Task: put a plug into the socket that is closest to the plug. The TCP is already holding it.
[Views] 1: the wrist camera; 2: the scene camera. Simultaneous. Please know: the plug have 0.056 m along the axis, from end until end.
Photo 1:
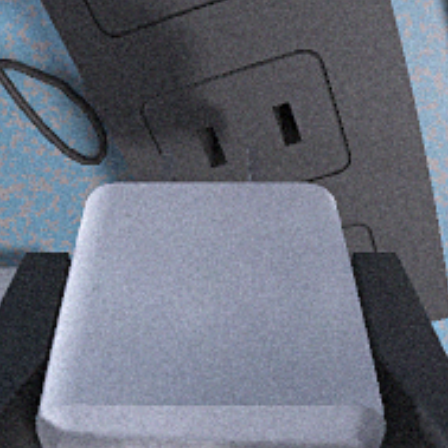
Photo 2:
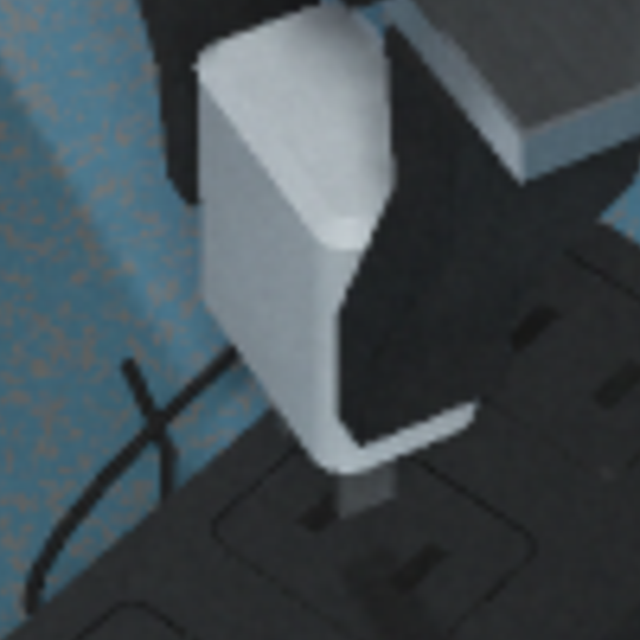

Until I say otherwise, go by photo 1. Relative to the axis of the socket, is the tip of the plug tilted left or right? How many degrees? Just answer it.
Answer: 0 degrees
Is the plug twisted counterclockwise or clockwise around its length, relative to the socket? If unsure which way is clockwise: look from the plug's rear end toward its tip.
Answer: Clockwise
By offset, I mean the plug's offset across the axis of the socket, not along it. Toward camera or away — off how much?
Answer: 1 mm away from the camera.
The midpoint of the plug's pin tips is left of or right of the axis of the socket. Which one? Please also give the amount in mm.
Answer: Left, 6 mm
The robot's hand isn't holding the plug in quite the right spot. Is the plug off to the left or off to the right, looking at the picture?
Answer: It's off to the left.
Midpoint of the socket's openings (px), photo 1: (249, 136)
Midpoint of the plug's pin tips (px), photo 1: (210, 164)
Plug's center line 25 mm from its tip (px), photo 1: (210, 269)
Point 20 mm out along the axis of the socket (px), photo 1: (256, 207)
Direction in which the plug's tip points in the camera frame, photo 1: [0.00, -0.70, 0.72]
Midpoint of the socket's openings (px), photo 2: (372, 537)
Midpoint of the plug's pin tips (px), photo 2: (335, 464)
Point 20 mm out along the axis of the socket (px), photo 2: (375, 420)
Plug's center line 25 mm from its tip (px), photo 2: (337, 313)
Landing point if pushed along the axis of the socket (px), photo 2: (335, 503)
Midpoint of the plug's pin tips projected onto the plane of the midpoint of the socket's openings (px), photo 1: (210, 142)
